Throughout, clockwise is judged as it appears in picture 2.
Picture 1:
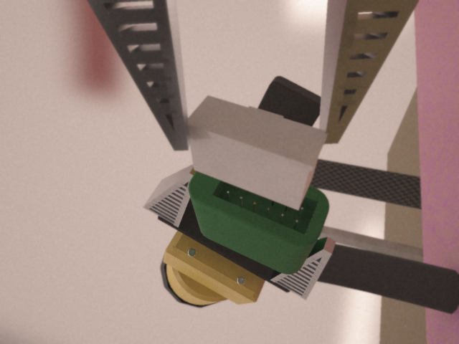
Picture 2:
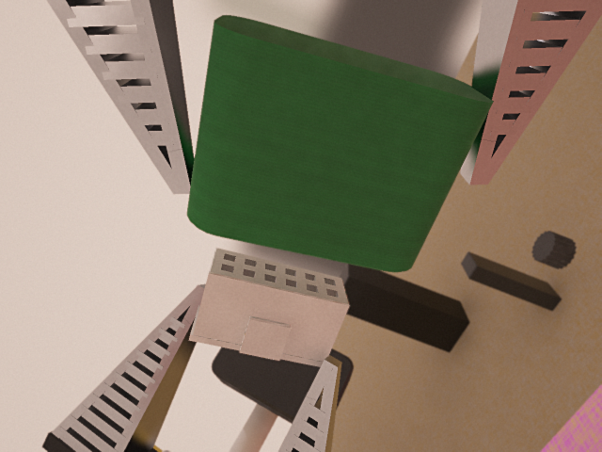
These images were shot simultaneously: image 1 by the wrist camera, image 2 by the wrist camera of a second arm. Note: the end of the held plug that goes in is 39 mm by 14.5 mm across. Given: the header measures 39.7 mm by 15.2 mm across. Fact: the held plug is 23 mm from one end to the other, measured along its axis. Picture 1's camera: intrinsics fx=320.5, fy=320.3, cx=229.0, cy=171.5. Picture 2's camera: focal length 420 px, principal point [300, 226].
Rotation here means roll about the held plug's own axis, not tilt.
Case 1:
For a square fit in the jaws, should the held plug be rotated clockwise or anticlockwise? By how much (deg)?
Clockwise, 28°

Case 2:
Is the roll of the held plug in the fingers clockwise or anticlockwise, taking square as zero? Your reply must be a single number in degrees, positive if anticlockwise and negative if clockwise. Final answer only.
28
